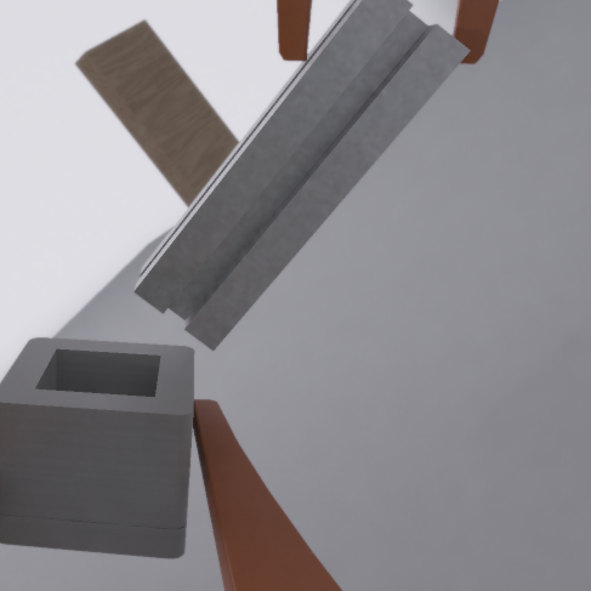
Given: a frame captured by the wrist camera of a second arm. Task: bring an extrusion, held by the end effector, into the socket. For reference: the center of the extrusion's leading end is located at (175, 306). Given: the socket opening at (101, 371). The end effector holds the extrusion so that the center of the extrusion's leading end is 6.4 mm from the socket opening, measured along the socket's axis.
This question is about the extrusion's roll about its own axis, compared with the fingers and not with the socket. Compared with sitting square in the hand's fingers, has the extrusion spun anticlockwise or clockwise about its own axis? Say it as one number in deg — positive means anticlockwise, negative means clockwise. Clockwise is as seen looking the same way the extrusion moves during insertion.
+13
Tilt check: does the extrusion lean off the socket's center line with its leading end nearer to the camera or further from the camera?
Further
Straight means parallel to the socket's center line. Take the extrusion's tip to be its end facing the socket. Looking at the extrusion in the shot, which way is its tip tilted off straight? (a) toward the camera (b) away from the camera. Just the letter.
b
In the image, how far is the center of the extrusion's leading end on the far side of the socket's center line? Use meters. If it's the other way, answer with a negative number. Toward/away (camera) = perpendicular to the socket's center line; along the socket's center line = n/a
+0.0226
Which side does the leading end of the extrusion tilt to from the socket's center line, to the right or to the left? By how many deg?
34° left
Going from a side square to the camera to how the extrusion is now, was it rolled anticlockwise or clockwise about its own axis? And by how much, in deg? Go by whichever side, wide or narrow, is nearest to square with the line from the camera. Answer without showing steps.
9° anticlockwise
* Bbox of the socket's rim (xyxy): [34, 348, 160, 397]
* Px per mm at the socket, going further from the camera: 2.0
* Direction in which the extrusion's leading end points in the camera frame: [-0.58, 0.75, 0.31]
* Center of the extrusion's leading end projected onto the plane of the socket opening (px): (174, 335)
